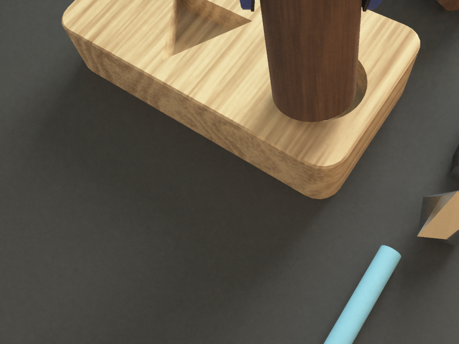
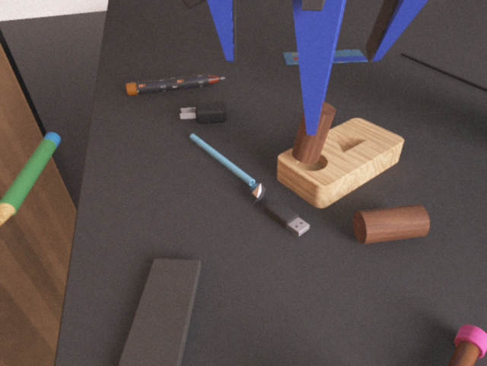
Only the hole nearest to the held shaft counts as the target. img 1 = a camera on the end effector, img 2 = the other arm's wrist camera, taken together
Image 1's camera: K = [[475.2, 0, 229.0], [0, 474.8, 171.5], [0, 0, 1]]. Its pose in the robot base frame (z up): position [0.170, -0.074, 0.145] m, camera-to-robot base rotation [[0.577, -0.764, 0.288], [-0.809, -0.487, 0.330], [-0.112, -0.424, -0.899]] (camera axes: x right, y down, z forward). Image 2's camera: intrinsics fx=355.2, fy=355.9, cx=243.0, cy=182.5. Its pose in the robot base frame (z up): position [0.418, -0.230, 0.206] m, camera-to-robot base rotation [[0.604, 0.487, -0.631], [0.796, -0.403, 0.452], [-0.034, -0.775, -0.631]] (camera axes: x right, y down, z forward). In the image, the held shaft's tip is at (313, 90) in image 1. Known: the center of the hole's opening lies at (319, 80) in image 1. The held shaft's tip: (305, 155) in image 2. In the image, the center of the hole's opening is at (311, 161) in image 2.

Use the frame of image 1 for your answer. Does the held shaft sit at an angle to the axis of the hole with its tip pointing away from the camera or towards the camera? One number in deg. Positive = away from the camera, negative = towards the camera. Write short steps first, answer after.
Tip at (313, 90)
20 mm back along its center line: (311, 36)
If it were straight, that would be at (317, 46)
The difference has a component of 10.2 px away from the camera
At about 3.05 px/mm, that's 10.2 / 3.05 = 3.3 mm
Its upper end leans asin(3.3 / 20) = 9° that way, so its tip points towards the camera
So: -9

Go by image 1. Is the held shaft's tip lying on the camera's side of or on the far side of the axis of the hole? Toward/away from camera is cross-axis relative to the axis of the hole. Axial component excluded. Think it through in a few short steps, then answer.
Image 1: tip at (313, 90), hole at (319, 80)
Image 2: tip at (305, 155), hole at (311, 161)
Let g be the gap along the axis, d the offset away from image 1's camera, and s the offset to the right in image 1
s ≈ -1.4 mm
In image 1 it looks -3.0 mm out along the axis: 0.59 g + 0.81 d + 0.01 s = -3.0
In image 2 it looks 4.3 mm out along the axis: 0.82 g - 0.14 d - 0.56 s = 4.3
Solving: g = 3.3 mm, d = -6.1 mm
So: camera's side

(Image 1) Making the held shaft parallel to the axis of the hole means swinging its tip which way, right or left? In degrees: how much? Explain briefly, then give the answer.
Tip at (313, 90)
20 mm back along its center line: (311, 36)
If it were straight, that would be at (317, 46)
The difference has a component of 6.3 px left
At about 3.9 px/mm, that's 6.3 / 3.9 = 1.6 mm
Its upper end leans asin(1.6 / 20) = 5° that way, so its tip points right
So: left, 5°
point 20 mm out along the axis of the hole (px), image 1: (323, 36)
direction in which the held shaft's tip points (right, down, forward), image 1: [0.17, 0.57, 0.80]
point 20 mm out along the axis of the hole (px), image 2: (313, 141)
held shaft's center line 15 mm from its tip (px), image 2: (309, 141)
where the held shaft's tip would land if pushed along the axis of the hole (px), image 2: (304, 158)
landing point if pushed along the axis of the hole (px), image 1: (312, 97)
